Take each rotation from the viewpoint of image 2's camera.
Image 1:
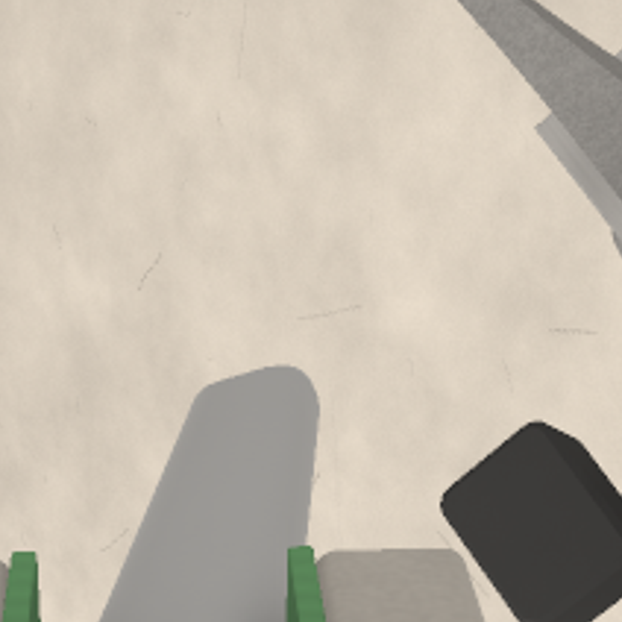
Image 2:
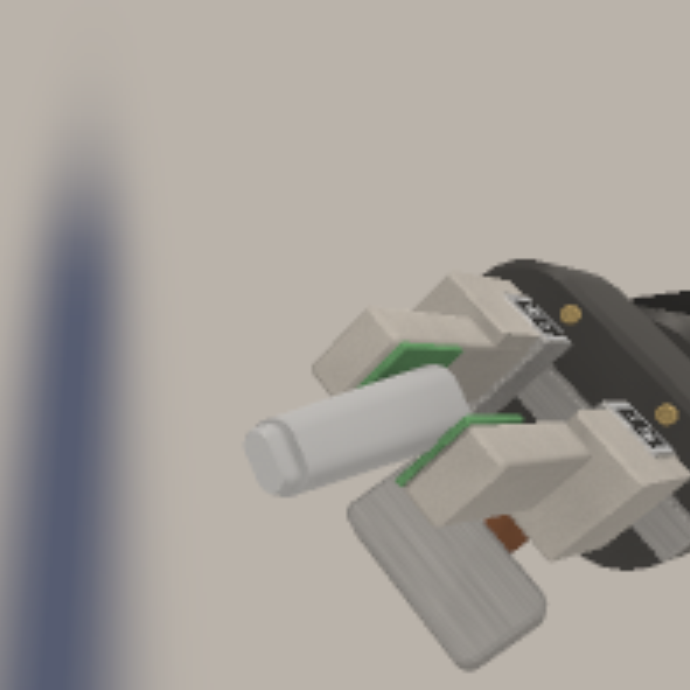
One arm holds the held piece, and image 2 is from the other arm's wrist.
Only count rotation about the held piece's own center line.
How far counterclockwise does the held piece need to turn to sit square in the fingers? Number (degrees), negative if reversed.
19
